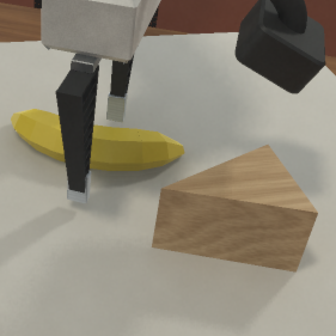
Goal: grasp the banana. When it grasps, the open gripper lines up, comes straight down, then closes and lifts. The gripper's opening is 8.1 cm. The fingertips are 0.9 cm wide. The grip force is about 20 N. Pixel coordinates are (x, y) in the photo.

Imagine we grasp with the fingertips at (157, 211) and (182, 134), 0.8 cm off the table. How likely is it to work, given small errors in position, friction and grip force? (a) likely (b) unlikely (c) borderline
c
